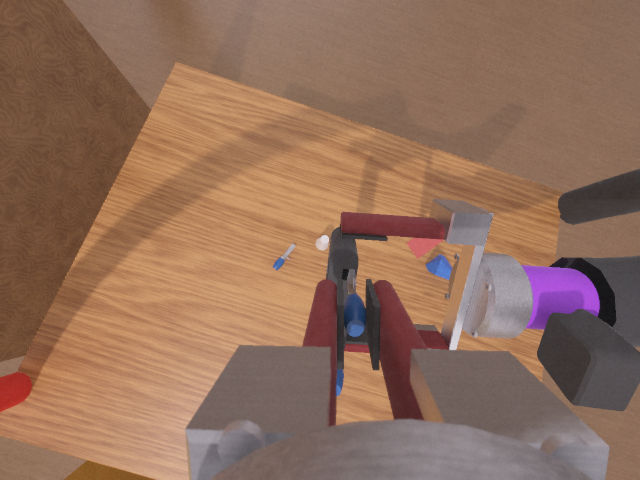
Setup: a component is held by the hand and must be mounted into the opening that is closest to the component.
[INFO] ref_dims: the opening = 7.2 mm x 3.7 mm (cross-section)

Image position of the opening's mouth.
(345, 274)
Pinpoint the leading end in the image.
(350, 273)
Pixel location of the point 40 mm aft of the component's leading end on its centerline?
(354, 317)
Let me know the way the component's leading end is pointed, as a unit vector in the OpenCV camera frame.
[0.05, -0.32, 0.95]
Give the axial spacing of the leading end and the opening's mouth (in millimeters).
2.2 mm
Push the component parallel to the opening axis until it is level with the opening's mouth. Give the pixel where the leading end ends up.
(350, 271)
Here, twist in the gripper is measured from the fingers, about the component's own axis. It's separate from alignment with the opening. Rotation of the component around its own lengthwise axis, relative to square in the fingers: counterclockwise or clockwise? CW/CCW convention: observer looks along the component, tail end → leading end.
clockwise
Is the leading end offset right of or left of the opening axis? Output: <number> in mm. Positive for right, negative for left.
3.0
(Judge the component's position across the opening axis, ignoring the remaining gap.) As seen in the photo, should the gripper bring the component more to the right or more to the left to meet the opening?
It should bring it more to the left.
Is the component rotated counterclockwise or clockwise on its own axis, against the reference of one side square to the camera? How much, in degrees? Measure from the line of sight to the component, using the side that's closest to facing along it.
clockwise, 19°
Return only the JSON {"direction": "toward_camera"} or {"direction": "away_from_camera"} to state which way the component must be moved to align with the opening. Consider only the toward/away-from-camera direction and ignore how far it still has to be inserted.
{"direction": "away_from_camera"}
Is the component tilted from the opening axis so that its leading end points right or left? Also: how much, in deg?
0°
